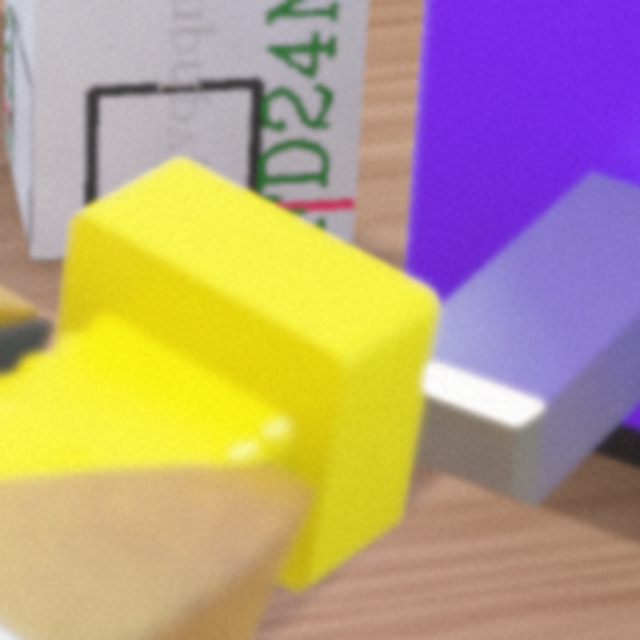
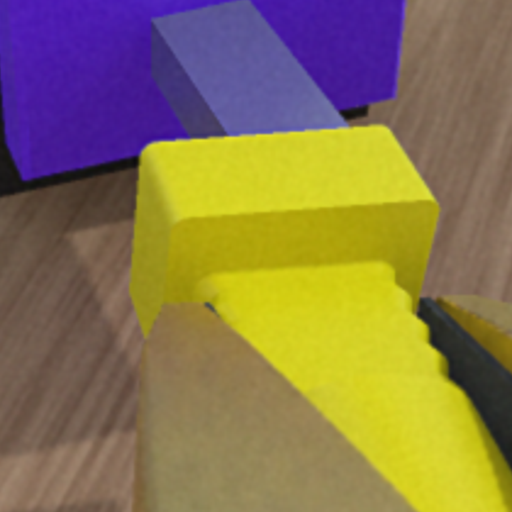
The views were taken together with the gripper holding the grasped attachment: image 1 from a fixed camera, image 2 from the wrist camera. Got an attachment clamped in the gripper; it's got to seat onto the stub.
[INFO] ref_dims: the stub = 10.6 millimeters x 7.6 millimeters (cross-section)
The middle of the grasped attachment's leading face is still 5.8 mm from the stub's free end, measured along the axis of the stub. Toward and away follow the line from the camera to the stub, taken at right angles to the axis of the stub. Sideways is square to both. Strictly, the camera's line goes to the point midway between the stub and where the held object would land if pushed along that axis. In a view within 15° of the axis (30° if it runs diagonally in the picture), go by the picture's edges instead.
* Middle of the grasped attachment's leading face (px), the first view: (287, 339)
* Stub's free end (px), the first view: (453, 437)
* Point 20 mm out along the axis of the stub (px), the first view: (282, 599)
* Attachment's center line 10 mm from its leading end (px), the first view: (182, 406)
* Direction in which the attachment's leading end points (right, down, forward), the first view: [0.65, -0.40, 0.65]
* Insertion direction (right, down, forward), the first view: [0.56, -0.45, 0.69]
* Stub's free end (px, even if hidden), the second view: (318, 207)
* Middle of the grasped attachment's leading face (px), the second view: (254, 213)
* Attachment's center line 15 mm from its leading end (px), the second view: (318, 346)
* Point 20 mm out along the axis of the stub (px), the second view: (436, 374)
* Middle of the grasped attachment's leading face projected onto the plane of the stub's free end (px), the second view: (226, 170)
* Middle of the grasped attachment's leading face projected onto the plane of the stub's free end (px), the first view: (337, 297)
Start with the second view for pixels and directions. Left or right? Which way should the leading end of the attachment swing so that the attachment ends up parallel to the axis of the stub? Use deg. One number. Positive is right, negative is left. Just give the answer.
-5.1
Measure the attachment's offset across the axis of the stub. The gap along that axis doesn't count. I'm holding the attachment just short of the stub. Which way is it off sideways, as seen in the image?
Left.
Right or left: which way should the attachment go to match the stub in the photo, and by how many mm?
Right, 5 mm
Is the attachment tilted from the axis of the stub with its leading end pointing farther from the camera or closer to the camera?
Farther
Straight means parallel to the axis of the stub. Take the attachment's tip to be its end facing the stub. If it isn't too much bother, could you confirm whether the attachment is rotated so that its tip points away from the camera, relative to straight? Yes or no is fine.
Yes
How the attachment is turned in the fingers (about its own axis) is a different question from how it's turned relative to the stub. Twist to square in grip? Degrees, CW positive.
+3.8°
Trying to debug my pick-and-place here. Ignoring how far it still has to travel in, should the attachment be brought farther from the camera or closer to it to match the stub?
Farther
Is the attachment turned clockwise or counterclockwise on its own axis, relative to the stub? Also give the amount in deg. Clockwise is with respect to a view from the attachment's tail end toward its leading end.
5.2 deg clockwise
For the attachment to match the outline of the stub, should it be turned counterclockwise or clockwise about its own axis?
Counterclockwise
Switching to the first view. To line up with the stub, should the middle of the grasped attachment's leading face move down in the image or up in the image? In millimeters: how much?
11 mm down
